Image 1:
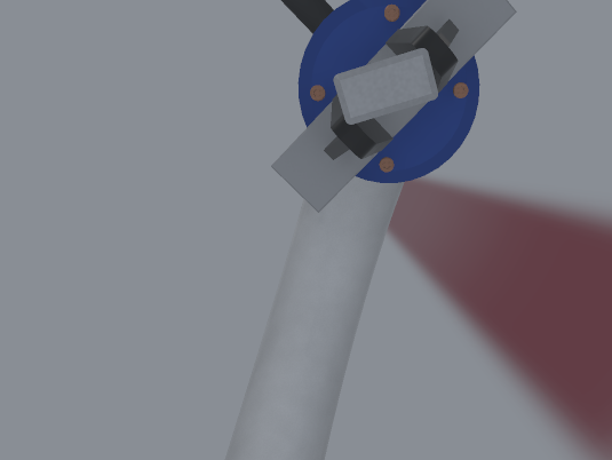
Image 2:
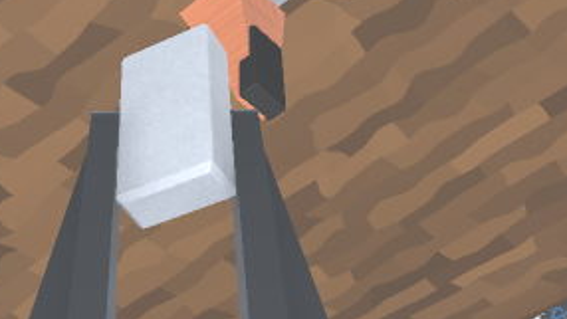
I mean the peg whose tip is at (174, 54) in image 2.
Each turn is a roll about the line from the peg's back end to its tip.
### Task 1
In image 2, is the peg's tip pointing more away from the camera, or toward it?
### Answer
away
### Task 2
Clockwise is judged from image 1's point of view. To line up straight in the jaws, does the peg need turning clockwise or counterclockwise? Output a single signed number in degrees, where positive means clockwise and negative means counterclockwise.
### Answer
-28.3
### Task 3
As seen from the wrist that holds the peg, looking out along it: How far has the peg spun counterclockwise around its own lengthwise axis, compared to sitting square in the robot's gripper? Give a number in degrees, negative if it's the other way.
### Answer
28.3
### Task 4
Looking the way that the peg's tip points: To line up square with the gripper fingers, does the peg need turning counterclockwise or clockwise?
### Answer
clockwise
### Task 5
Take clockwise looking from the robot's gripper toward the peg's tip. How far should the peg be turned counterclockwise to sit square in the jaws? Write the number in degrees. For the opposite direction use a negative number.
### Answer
-28.3
